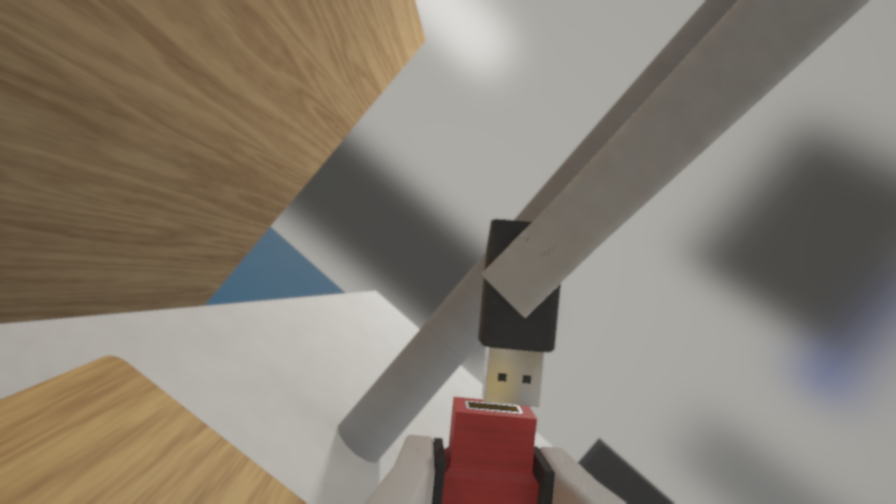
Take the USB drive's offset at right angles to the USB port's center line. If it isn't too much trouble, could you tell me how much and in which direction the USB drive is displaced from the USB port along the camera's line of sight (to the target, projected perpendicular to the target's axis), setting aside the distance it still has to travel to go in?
13.7 mm toward the camera
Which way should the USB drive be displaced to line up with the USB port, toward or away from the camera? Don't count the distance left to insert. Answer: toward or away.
away
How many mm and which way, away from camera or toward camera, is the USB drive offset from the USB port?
13.7 mm toward the camera.
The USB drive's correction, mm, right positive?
-3.6 mm
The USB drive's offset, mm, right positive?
3.6 mm
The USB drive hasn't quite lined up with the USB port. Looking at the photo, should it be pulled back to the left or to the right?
It should be pulled back to the left.
